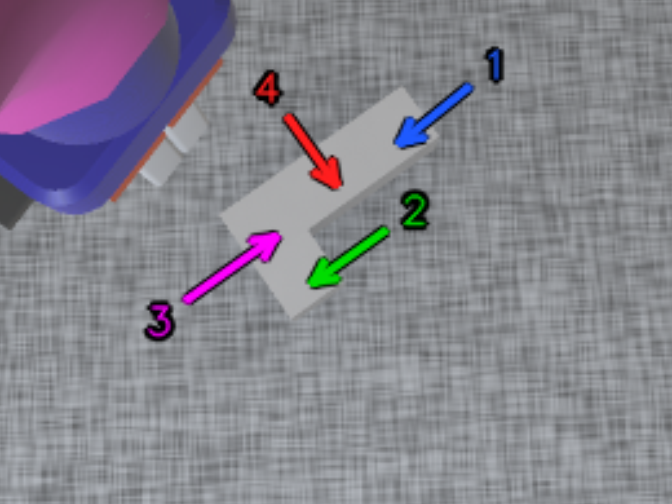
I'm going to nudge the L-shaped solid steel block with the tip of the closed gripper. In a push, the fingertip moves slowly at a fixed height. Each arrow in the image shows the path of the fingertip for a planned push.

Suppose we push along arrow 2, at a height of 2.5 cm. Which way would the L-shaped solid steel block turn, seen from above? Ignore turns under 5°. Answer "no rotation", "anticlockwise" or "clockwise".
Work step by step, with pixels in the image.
The push goes from [384, 231] to [313, 282].
In the image, it goes mostly left.
The center of mass is at [324, 201].
The push's line passes below the center of mass.
Pushing left, below the center of mass, turns it clockwise.
Answer: clockwise
